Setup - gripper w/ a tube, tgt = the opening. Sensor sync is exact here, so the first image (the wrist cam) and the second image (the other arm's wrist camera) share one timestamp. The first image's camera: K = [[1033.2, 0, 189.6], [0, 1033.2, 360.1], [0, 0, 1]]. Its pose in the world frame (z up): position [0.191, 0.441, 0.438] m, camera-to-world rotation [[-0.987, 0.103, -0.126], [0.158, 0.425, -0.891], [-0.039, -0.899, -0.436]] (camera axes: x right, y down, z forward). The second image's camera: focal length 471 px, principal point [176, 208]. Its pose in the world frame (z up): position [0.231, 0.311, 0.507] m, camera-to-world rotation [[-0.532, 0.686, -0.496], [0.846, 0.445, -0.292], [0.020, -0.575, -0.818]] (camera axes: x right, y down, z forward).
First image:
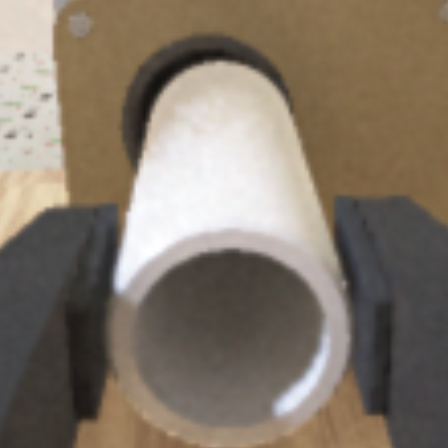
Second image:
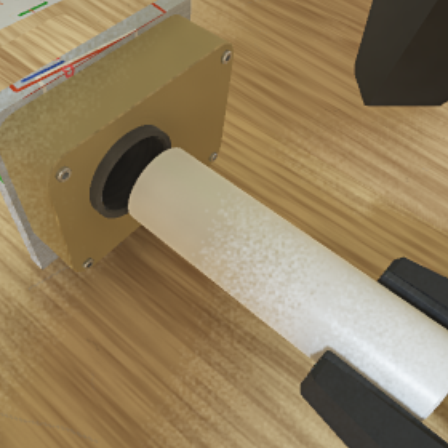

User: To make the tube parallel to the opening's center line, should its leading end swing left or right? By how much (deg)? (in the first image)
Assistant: 0 degrees

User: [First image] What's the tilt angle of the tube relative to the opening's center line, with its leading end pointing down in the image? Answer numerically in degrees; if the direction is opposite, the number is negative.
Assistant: 0
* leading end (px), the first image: [220, 135]
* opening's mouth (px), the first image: [207, 126]
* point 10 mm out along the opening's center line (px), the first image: [206, 140]
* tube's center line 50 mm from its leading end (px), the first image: [224, 222]
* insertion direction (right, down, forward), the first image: [0.02, -0.44, 0.90]
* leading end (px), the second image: [158, 184]
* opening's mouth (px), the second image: [136, 176]
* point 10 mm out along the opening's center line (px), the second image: [159, 193]
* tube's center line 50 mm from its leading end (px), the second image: [295, 285]
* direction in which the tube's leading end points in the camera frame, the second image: [-0.74, -0.55, 0.38]
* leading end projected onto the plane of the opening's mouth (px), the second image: [141, 171]
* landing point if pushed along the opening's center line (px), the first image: [220, 125]
